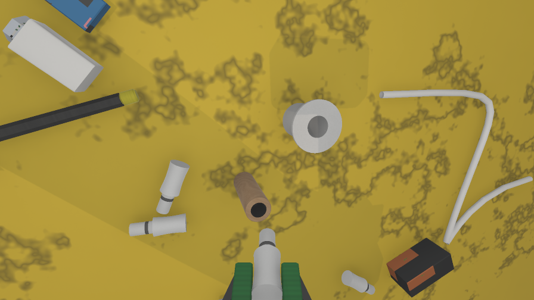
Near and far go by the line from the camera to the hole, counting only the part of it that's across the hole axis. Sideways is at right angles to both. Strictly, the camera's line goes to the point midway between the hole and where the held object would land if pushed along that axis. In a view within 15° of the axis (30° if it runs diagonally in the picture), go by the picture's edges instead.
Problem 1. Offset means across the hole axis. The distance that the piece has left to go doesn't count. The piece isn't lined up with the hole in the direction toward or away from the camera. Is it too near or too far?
Too far

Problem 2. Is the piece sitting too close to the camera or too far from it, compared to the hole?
Too far

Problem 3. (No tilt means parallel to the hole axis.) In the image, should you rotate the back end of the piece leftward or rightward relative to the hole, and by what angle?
Rightward, 18°

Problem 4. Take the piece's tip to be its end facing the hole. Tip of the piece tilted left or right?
Right

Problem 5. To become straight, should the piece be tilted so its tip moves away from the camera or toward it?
It should be tilted so its tip moves away from the camera.
